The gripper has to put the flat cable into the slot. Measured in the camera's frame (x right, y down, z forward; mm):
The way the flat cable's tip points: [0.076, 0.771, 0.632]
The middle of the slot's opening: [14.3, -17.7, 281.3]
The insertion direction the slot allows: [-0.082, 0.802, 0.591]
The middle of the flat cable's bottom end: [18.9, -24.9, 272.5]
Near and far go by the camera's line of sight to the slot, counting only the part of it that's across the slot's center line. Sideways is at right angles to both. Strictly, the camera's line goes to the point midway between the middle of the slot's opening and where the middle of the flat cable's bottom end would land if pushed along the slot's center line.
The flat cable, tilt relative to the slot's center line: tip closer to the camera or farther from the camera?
farther
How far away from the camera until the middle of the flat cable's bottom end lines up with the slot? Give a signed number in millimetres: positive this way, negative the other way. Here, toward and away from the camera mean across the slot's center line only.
2.4
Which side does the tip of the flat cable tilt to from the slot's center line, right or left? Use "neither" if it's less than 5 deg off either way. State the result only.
right
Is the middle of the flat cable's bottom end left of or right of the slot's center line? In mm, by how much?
right, 4.0 mm
